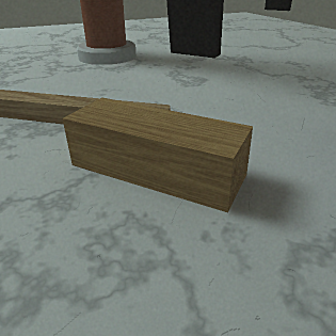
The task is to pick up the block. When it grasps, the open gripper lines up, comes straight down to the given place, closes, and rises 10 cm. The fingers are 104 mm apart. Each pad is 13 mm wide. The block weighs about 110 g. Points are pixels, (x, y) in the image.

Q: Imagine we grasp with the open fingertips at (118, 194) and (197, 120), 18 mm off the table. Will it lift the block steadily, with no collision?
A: Yes.
